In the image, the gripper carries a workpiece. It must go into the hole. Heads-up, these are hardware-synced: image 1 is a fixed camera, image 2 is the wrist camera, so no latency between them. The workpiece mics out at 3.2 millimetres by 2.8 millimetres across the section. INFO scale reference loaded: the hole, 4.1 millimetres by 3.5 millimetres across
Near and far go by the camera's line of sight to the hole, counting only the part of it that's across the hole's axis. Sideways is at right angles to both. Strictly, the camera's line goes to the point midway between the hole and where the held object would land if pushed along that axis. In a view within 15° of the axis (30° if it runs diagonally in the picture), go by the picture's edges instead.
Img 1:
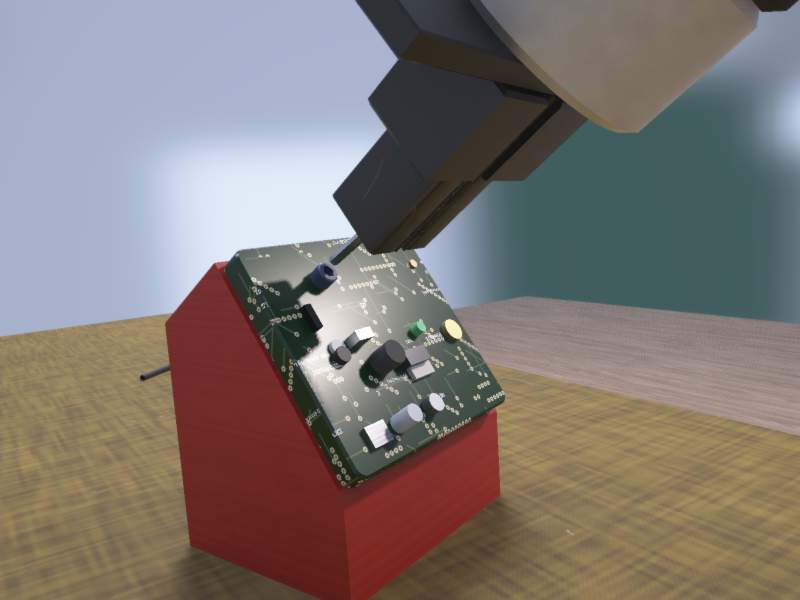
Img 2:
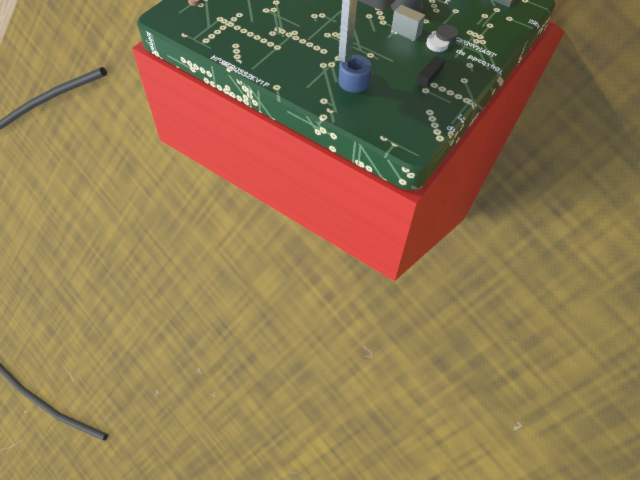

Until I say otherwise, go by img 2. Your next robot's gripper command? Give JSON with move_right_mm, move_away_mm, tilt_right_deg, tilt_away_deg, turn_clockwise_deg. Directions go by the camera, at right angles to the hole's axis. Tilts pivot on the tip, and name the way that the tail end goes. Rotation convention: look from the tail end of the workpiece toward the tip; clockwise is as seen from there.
{"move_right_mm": 2.3, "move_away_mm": 0.8, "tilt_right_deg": 0, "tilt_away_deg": -3, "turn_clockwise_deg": 0}
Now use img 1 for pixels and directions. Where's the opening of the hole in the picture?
[328, 271]
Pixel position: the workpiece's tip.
[332, 261]
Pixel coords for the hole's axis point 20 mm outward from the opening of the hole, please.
[368, 231]
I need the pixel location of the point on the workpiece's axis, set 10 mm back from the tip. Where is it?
[353, 243]
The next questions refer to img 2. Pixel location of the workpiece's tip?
[345, 58]
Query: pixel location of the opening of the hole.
[355, 64]
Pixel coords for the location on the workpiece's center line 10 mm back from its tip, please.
[348, 15]
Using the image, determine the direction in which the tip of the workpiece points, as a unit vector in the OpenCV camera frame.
[-0.03, 0.58, 0.81]
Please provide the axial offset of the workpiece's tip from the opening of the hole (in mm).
1.9
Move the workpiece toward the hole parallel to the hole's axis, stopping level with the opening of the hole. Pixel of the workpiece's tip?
[344, 65]
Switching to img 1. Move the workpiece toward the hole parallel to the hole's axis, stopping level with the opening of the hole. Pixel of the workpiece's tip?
[329, 265]
